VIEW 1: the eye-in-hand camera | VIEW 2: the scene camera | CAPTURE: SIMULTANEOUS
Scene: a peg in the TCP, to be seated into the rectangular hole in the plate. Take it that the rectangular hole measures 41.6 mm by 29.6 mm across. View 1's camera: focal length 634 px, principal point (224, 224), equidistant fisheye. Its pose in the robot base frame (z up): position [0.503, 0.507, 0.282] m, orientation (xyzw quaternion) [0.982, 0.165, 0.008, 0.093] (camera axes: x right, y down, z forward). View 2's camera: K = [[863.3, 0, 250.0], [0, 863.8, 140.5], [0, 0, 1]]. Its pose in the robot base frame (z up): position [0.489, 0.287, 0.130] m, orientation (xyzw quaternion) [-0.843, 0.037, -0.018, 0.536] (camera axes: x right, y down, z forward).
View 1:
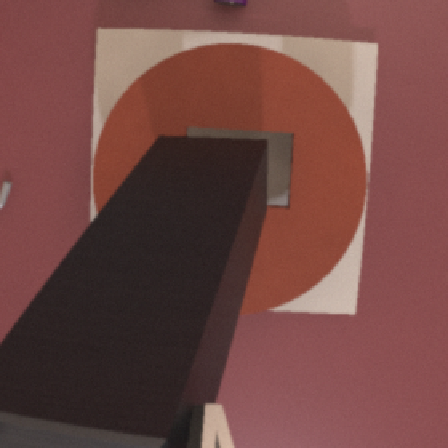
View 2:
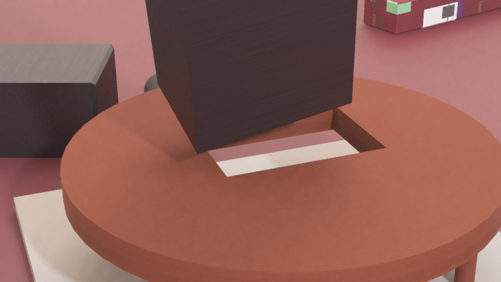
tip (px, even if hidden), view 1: (214, 171)
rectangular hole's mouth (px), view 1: (238, 167)
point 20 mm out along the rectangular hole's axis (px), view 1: (238, 173)
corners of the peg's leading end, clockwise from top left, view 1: (163, 137), (264, 141), (264, 205), (167, 199)
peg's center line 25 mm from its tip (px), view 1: (200, 200)
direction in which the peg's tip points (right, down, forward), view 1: [0.17, -0.45, 0.87]
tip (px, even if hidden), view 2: (253, 96)
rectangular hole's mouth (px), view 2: (285, 137)
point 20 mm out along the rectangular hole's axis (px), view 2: (286, 63)
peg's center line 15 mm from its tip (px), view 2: (250, 48)
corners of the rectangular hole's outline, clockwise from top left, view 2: (189, 127), (334, 104), (386, 147), (227, 176)
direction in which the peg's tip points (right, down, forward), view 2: [0.04, 0.72, 0.70]
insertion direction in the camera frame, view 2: [0.01, 0.91, 0.43]
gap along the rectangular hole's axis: 13 mm
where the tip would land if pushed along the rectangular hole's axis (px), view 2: (253, 143)
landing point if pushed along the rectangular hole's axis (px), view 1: (215, 168)
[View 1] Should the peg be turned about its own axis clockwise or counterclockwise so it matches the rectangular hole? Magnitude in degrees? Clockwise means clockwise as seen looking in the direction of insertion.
3° clockwise
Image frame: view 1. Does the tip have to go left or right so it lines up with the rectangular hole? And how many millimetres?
9 mm right
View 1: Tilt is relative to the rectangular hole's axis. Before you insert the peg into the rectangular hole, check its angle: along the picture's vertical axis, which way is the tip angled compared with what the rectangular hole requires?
Up
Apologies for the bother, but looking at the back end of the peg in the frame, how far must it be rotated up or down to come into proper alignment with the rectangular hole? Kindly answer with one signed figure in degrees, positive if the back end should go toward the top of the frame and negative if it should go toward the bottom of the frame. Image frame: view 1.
+17°
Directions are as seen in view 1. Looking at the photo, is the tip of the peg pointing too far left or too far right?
It's pointing too far right.
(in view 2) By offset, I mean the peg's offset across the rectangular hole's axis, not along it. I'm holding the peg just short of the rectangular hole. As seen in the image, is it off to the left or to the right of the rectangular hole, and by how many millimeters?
To the left, 8 mm
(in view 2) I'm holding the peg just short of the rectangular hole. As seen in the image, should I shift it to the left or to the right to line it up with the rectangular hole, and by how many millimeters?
To the right, 8 mm
